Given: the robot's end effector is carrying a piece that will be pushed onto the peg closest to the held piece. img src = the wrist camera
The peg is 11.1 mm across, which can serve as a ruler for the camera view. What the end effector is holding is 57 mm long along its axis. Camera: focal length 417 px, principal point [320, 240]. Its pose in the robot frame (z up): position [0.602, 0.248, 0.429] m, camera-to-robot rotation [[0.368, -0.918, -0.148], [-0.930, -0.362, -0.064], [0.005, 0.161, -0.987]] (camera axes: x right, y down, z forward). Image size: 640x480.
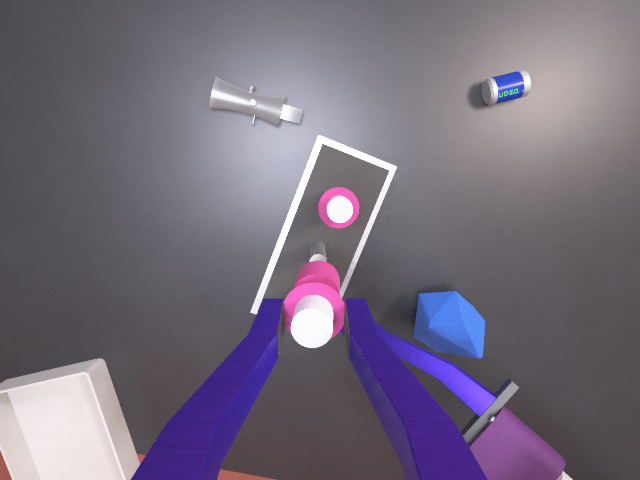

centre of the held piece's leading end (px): [318, 281]
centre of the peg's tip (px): [318, 262]
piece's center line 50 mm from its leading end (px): [312, 320]
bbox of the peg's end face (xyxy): [309, 254, 326, 270]
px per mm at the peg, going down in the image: 1.5
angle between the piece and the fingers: 7 degrees
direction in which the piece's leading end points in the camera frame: [0.04, -0.21, 0.98]

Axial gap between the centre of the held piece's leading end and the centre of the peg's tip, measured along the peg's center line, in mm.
Hard to tell when looking along the axis: about 47 to 74 mm. A side view would help.
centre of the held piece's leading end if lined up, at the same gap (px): [318, 284]
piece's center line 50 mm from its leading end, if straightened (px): [318, 313]
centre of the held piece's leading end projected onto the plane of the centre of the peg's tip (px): [318, 259]

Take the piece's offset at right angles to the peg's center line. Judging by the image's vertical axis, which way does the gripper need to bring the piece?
Down

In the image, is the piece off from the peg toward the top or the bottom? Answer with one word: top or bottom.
top

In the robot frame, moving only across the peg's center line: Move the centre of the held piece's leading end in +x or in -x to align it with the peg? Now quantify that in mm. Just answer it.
-x, 1.6 mm

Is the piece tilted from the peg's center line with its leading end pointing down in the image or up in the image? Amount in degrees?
up, 3 degrees

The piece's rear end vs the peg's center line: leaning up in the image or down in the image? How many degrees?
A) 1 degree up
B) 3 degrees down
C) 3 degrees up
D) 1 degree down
B

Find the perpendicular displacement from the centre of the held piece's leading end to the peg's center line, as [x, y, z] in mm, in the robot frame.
[-1.6, -0.6, 0.0]

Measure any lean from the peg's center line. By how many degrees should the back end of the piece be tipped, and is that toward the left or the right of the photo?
2°, toward the right.

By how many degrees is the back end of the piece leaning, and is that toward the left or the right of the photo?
2°, toward the left.

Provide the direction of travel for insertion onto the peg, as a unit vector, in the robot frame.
[0.00, 0.00, -1.00]
